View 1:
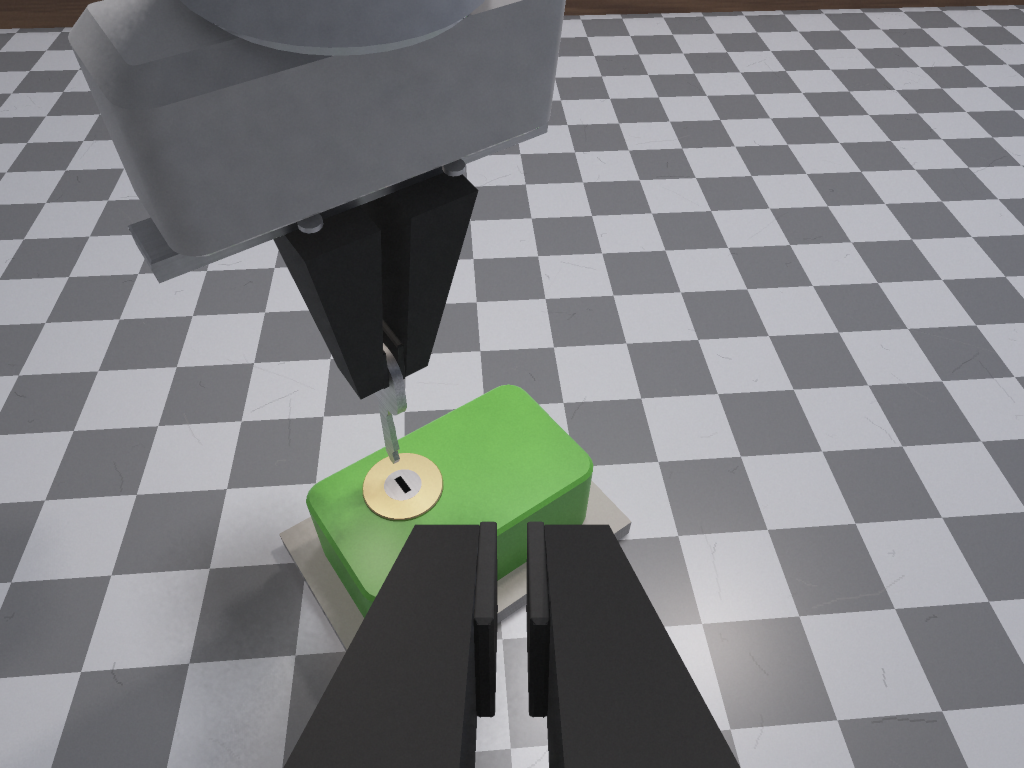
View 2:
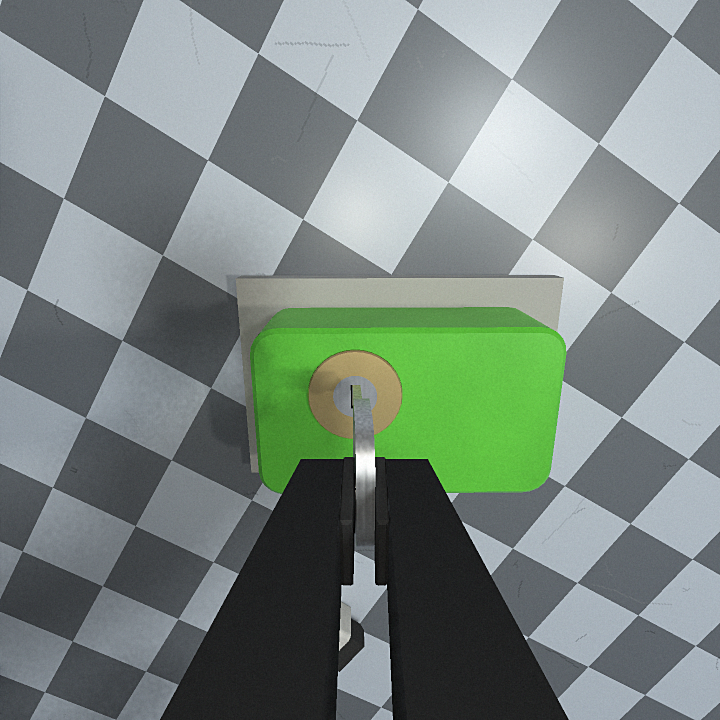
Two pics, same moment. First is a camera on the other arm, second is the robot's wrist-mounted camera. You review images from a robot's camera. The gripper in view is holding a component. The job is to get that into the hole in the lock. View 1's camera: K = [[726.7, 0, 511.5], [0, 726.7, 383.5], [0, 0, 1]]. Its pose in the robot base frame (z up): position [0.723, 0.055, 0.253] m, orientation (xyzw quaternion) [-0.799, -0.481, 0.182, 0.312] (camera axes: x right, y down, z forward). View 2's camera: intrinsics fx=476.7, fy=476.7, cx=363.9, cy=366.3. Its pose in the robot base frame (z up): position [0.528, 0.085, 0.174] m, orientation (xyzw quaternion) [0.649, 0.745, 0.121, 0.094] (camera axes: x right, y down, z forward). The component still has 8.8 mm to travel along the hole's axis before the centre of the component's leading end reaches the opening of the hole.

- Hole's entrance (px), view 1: x=402, y=484
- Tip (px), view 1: x=394, y=460
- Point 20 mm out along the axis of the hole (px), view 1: x=396, y=449
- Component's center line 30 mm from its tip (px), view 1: x=385, y=400
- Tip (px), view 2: x=356, y=393
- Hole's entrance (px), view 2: x=355, y=396
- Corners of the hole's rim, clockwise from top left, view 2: x=350, y=384, x=359, y=384, x=359, y=408, x=350, y=408
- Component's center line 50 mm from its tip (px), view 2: x=364, y=489
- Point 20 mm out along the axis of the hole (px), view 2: x=355, y=425
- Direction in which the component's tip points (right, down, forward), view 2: [-0.04, -0.28, 0.96]
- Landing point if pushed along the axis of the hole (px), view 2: x=356, y=382
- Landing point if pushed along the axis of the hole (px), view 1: x=397, y=475
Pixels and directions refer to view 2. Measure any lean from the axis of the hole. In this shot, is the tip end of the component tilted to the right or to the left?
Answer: It's tilted to the left.
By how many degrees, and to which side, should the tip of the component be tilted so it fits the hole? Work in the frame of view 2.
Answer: 2° to the right
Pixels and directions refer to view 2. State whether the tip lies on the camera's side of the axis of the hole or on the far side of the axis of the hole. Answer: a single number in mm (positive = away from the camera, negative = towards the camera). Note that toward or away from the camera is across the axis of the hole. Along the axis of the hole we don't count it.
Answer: -4.3
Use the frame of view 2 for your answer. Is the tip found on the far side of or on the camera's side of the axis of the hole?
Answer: Camera's side
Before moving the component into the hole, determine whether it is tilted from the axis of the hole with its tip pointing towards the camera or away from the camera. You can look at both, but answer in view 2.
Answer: Away
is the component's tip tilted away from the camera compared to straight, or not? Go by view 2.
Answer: yes
